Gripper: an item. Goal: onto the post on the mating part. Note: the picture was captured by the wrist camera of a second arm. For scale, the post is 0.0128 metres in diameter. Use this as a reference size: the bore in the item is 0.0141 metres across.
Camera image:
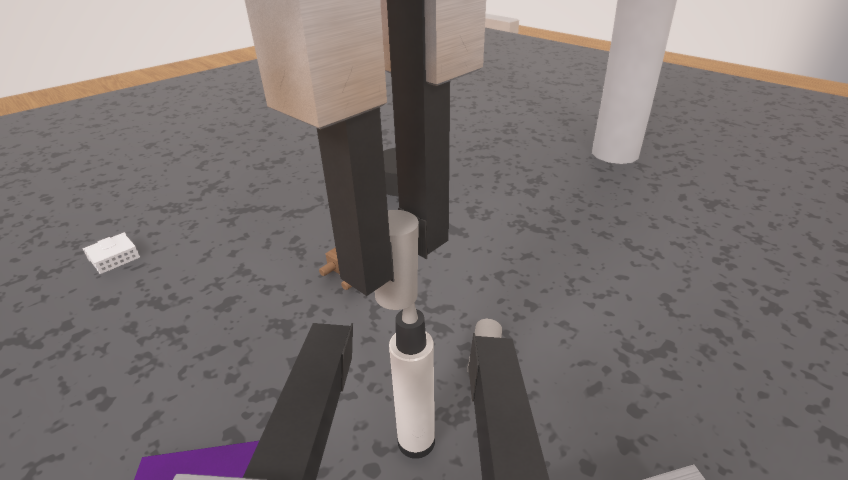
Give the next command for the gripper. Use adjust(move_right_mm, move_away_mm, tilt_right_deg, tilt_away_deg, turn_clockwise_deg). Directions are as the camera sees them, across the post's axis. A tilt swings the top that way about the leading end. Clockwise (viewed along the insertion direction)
adjust(4.8, 0.3, -2, 0, 0)
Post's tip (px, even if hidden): (408, 300)
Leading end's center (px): (396, 295)
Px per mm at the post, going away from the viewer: 1.8
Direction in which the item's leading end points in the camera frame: [-0.03, 0.82, 0.57]
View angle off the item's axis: 48 deg
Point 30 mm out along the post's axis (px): (405, 237)
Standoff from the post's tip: 3.2 mm
